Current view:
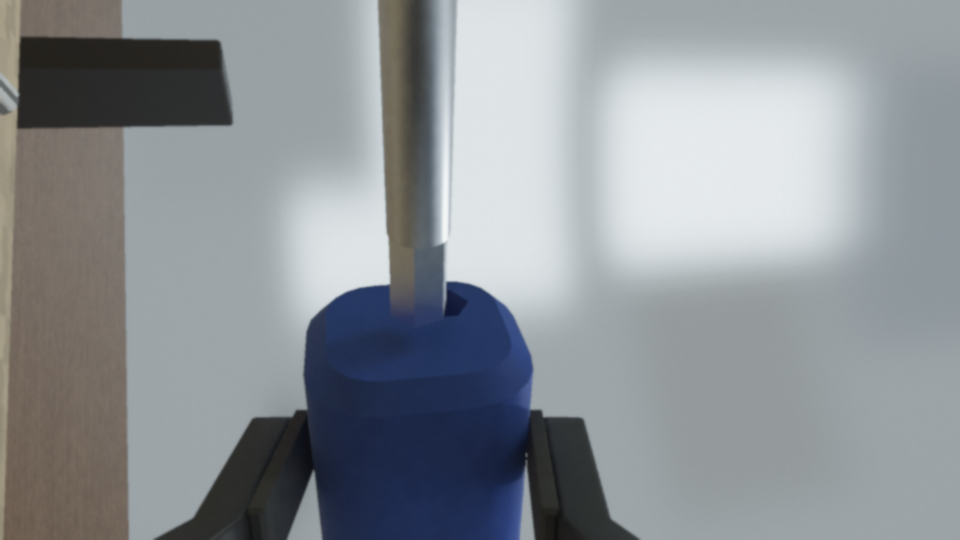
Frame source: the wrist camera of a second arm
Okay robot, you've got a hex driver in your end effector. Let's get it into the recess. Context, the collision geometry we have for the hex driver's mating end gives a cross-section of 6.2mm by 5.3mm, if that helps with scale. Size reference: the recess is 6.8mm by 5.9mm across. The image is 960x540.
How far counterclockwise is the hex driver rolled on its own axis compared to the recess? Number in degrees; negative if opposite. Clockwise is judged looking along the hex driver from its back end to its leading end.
+16

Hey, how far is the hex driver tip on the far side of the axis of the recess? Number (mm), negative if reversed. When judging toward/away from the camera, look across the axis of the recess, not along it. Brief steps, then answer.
Leading end at (418, 310), recess at (439, 303)
Gap along the axis ≈ 2.7 mm
Pushed straight in, it lands at (419, 332)
Its miss has a component of 28.9 px to the near side
Scale that way ≈ 4.79 px/mm
Offset = 28.9 / 4.79 = 6.0 mm
Final answer: -6.0

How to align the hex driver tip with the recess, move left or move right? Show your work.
Leading end at (418, 310), recess at (439, 303)
Gap along the axis ≈ 2.7 mm
Pushed straight in, it lands at (419, 332)
Its miss has a component of 20.7 px left
Scale that way ≈ 9.1 px/mm
Offset = 20.7 / 9.1 = 2.3 mm
Final answer: right

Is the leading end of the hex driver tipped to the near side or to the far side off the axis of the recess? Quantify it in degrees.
9° to the far side
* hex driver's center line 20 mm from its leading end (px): (418, 133)
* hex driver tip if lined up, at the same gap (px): (439, 282)
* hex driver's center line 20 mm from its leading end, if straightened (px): (415, 121)
